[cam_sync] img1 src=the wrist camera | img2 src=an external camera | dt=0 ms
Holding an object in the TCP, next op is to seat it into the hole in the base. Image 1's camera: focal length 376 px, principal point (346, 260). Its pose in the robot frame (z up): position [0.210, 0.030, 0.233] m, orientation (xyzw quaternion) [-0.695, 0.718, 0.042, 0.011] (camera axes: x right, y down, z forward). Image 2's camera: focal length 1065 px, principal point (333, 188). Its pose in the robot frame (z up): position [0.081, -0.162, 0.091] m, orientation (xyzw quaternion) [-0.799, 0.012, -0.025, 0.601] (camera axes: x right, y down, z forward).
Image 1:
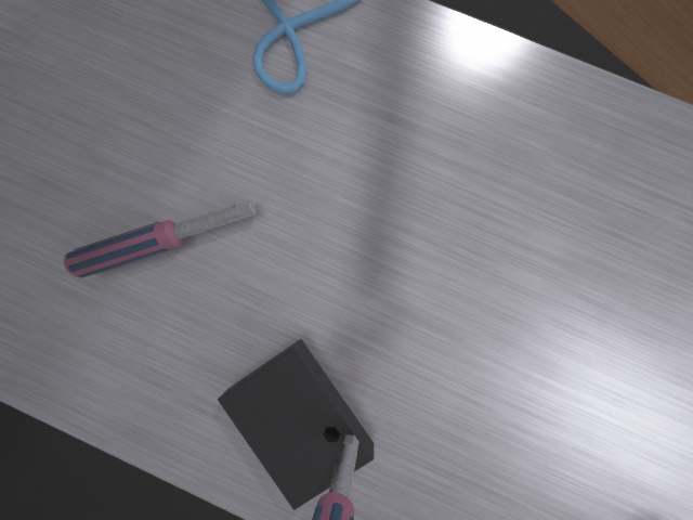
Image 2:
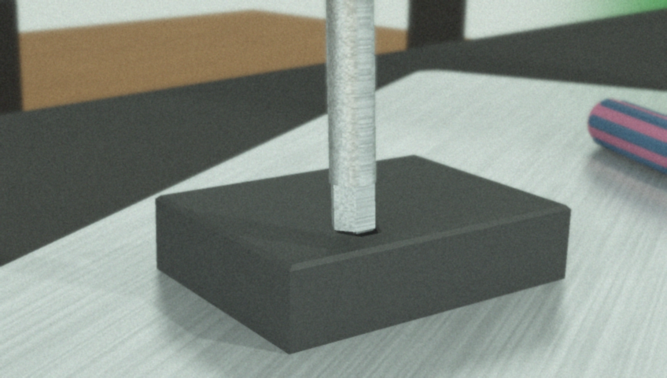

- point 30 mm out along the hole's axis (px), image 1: (324, 465)
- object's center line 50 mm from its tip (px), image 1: (336, 505)
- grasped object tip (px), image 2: (353, 228)
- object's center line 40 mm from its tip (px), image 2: (350, 34)
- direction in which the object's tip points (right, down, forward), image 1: [0.14, -0.09, 0.99]
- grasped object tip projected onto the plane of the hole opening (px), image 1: (351, 438)
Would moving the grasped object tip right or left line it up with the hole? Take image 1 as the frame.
left
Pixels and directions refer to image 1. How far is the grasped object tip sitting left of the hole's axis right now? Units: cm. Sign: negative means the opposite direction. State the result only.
-1.2
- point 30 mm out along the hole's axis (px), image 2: (362, 93)
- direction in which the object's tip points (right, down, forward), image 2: [0.02, 0.98, 0.22]
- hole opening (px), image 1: (331, 435)
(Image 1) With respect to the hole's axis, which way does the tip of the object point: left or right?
right
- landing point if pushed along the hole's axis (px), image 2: (352, 245)
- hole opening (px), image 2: (357, 228)
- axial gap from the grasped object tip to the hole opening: 0.4 cm
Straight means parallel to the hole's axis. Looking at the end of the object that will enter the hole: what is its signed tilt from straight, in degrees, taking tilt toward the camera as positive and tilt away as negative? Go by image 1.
3°
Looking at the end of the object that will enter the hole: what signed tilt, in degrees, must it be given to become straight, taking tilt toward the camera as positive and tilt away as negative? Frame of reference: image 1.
-3°
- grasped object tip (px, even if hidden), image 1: (350, 441)
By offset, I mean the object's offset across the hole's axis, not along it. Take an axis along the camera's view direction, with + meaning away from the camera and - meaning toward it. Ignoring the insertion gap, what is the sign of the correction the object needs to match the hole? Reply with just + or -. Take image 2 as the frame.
+
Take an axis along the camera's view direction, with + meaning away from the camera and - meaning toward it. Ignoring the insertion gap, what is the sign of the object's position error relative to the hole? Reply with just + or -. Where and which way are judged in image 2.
-
